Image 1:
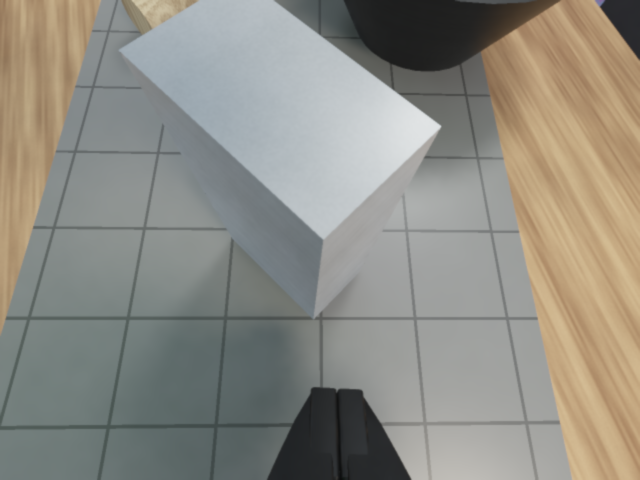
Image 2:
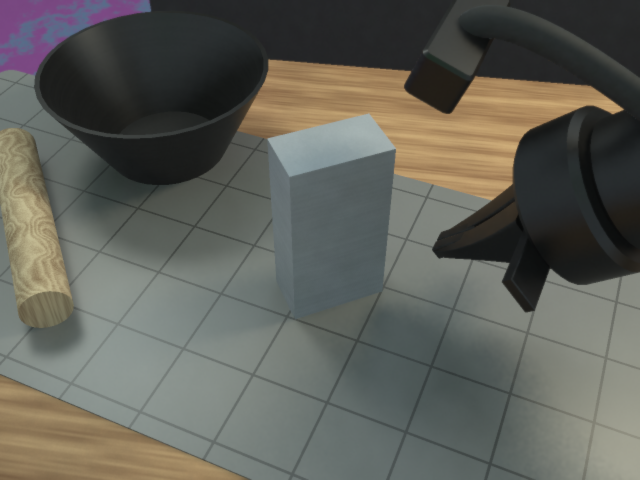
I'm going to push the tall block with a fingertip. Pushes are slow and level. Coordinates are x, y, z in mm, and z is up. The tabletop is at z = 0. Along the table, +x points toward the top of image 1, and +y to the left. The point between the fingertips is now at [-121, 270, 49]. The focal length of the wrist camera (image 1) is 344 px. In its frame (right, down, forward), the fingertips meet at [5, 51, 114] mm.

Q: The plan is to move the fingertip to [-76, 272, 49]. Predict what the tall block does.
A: It slides, and turns counterclockwise by about 5° (seen from above).

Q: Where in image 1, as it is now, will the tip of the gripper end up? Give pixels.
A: [328, 266]

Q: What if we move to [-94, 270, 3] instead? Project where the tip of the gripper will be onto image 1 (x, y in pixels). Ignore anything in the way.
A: [327, 327]
